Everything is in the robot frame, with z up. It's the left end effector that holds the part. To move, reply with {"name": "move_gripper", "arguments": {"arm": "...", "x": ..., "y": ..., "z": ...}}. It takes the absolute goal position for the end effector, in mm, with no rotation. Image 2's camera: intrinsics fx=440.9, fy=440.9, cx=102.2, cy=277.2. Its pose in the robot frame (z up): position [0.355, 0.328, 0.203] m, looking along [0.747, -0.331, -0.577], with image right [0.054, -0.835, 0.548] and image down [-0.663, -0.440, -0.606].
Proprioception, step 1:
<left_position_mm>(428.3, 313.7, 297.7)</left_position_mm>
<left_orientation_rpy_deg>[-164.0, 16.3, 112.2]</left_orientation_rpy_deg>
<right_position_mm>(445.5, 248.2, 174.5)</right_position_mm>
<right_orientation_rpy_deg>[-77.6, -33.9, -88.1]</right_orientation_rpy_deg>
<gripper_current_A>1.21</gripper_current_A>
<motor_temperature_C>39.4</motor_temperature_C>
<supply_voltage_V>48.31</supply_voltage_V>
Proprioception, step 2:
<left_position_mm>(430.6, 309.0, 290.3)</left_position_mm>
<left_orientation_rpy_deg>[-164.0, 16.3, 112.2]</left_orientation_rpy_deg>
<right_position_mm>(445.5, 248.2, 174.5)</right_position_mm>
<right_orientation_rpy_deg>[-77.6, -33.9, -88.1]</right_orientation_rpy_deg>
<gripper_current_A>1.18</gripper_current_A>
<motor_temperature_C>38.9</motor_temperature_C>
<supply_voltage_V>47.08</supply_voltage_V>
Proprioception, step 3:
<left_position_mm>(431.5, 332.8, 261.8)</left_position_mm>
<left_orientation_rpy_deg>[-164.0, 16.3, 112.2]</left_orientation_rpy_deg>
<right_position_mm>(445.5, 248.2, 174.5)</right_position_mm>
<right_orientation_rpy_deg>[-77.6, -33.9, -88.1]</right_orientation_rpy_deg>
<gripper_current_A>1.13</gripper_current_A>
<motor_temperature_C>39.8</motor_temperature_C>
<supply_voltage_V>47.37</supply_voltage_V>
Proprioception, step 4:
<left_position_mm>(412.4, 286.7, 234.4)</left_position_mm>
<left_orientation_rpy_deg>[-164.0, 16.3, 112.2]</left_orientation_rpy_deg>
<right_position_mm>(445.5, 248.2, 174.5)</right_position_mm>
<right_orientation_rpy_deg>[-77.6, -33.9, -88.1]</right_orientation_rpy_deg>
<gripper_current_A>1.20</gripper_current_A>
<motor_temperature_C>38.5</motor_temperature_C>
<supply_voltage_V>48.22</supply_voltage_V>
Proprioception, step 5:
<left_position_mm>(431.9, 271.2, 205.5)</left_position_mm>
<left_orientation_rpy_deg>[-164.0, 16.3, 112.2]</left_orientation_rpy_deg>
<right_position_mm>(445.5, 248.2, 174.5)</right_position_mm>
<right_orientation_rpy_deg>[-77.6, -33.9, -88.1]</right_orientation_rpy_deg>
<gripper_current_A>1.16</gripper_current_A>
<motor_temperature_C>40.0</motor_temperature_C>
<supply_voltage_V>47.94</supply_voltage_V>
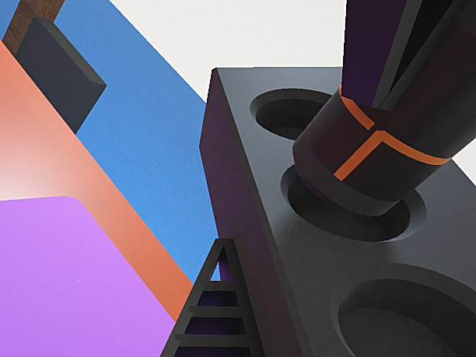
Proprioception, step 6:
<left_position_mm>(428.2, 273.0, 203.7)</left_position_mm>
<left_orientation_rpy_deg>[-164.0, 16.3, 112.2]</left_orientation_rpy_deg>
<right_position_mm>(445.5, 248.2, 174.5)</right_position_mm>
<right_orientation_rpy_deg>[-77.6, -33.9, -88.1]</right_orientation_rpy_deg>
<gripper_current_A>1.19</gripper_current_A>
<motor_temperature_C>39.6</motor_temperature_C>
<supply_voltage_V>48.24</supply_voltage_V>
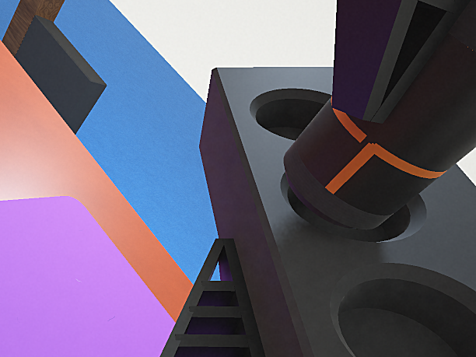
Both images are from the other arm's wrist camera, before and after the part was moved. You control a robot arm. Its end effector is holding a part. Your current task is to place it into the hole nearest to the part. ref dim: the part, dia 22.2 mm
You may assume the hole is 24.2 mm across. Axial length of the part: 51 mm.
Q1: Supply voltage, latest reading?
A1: 48.24 V

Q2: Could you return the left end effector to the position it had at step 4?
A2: {"name": "move_gripper", "arguments": {"arm": "left", "x": 412.4, "y": 286.7, "z": 234.4}}
